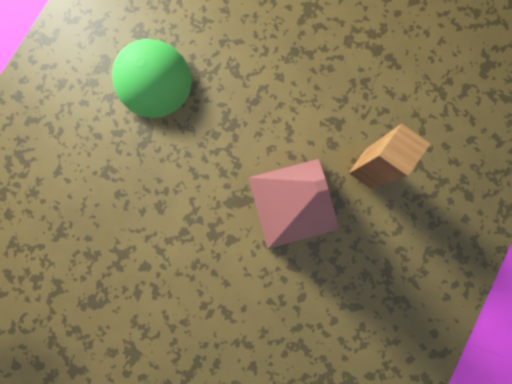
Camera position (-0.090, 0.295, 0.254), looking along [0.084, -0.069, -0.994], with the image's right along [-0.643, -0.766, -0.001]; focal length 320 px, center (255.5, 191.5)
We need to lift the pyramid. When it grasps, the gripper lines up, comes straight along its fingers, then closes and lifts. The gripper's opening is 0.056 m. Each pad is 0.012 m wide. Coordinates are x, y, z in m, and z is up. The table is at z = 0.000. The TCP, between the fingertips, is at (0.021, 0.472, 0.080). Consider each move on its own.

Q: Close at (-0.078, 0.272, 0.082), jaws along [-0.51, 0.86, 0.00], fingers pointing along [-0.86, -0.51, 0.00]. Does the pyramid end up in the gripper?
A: No.

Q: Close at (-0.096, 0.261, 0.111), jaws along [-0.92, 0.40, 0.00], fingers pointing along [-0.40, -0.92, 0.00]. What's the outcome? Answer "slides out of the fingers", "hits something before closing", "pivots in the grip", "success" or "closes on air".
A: success

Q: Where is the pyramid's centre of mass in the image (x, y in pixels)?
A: (298, 200)

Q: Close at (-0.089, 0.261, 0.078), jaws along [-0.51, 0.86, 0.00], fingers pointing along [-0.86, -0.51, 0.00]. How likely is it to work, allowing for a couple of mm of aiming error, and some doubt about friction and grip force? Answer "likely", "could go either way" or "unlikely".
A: unlikely

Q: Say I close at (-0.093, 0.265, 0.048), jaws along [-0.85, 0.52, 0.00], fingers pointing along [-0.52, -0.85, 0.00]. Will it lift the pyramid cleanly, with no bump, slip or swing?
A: Yes.

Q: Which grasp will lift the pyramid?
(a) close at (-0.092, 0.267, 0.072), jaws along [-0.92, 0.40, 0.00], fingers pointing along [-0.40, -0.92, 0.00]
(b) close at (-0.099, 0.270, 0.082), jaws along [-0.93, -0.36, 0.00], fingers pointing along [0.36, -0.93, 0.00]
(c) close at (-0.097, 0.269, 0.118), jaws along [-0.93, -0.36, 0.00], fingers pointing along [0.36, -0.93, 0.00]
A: (a)

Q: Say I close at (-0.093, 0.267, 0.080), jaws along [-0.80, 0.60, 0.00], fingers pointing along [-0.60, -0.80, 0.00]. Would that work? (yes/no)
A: yes

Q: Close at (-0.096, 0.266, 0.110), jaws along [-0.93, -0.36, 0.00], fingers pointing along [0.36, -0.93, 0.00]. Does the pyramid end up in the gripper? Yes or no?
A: No

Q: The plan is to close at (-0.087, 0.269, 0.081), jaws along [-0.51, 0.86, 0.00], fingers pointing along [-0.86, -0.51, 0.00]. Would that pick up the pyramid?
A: No
